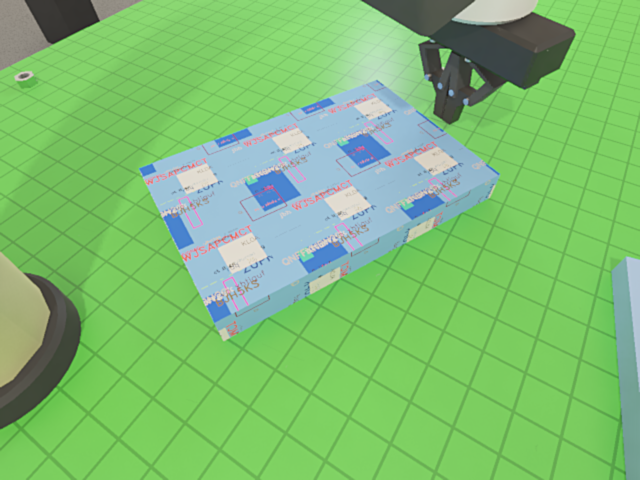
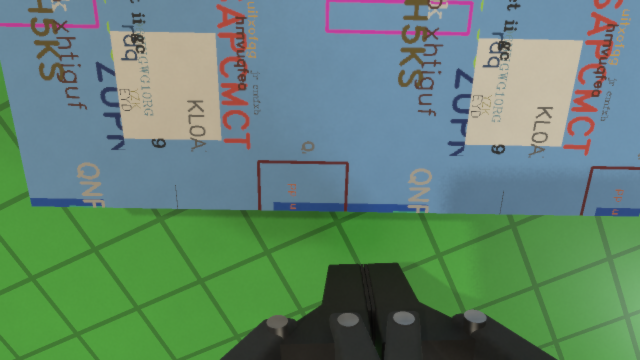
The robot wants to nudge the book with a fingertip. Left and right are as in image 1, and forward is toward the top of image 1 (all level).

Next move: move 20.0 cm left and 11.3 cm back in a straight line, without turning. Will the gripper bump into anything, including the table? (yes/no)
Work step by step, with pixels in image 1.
Path of the gripper's tip: [445, 116] to [178, 223]
Height above the table: 1.2 cm to 1.2 cm
After 2.1 cm, a finger hits the book at [413, 108].
Answer: yes
